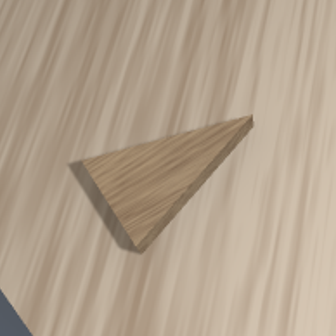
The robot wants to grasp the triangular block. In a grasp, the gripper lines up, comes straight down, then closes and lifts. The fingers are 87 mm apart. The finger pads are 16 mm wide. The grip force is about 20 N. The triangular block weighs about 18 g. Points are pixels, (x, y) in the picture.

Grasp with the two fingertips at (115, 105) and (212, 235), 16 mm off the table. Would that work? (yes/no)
no
